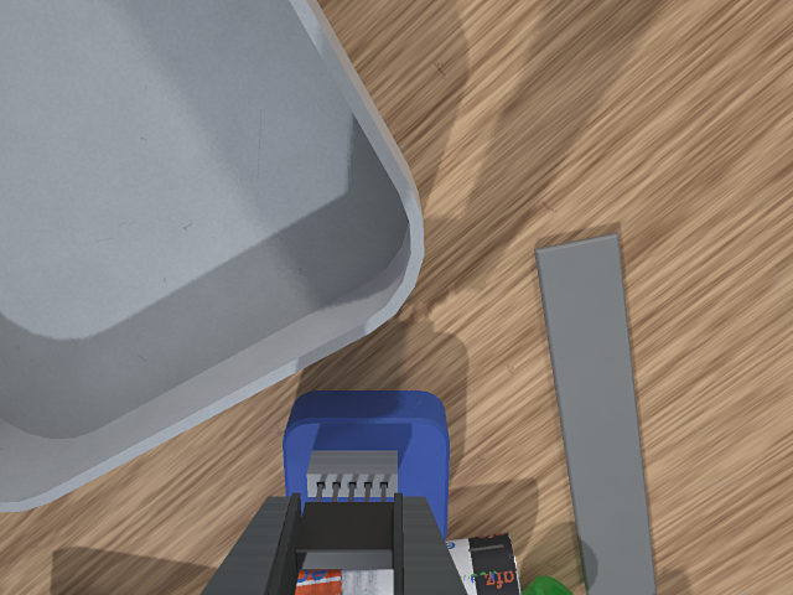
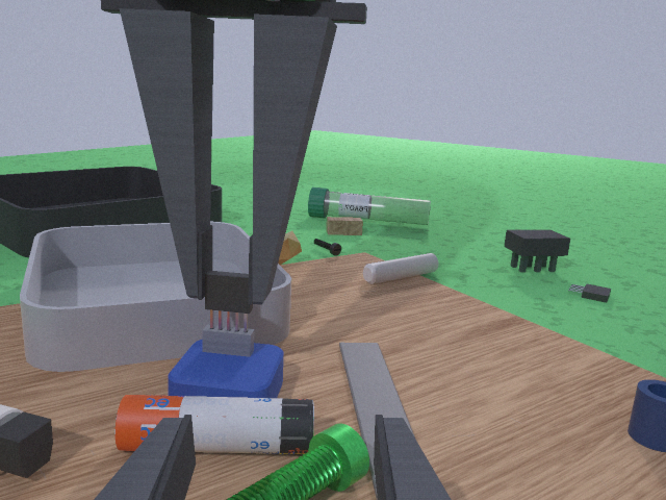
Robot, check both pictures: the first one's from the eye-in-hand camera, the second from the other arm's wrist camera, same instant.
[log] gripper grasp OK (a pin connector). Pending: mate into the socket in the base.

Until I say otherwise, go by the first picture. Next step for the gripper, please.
It's lined up and straight, so push it straight in.
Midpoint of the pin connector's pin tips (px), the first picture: (352, 486)
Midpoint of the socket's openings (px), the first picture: (352, 485)
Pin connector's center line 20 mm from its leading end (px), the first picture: (346, 546)
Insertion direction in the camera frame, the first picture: [0.00, -0.33, 0.94]
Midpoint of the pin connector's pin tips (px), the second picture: (228, 329)
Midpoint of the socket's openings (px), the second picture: (228, 329)
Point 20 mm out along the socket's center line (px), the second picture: (229, 283)
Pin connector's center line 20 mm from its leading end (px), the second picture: (229, 282)
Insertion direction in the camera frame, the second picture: [-0.05, 0.96, 0.27]
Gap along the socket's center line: 0.2 mm
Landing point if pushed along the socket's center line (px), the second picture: (228, 329)
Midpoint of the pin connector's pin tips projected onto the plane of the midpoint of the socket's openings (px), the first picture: (352, 485)
